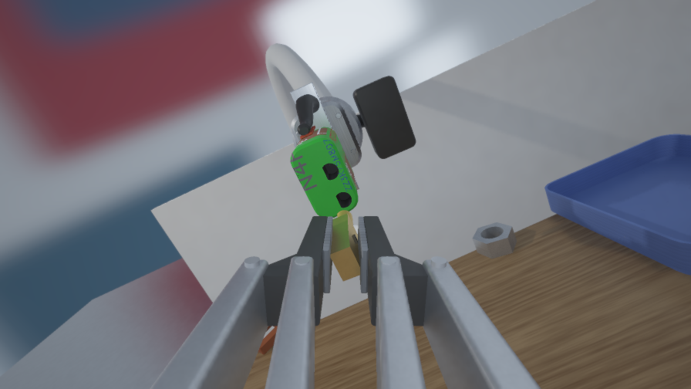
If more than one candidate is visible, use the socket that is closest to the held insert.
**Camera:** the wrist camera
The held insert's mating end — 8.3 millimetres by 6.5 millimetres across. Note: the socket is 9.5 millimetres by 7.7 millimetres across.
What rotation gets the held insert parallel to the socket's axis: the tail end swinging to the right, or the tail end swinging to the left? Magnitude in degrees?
0°
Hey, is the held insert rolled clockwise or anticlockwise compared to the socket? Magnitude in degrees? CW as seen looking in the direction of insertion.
0°
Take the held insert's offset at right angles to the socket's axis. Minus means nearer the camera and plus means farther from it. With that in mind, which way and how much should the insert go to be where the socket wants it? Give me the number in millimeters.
-2.6 mm
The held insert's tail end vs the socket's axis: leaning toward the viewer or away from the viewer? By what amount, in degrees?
0°
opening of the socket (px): [343, 200]
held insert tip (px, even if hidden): [344, 217]
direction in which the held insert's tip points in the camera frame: [-0.02, -0.34, 0.94]
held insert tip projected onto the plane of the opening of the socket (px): [343, 204]
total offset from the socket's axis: 2.6 mm
